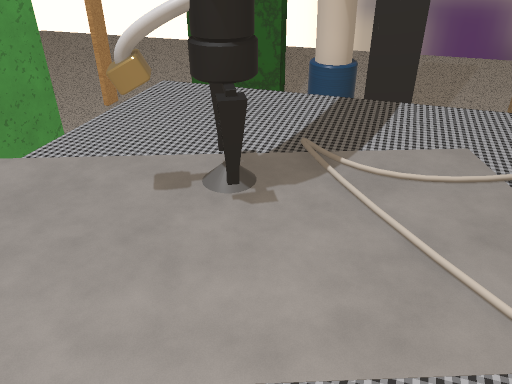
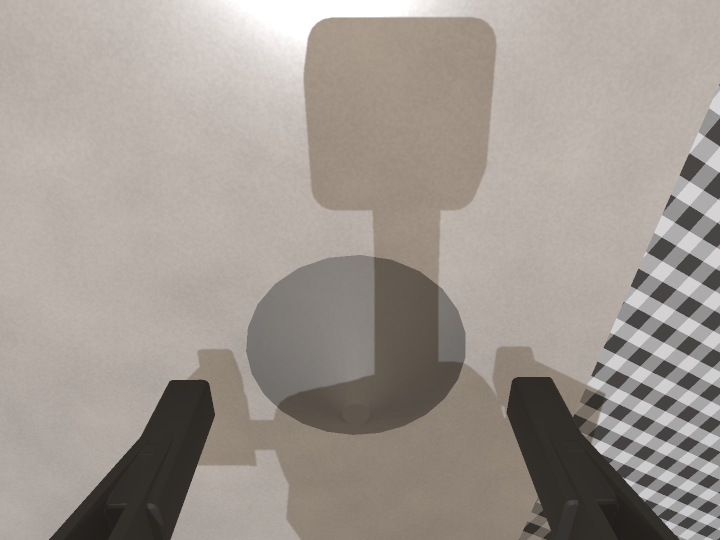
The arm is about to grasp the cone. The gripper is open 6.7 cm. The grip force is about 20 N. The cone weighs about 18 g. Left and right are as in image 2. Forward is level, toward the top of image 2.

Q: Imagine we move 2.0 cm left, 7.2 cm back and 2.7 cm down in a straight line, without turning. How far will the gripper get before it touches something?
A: About 4.9 cm
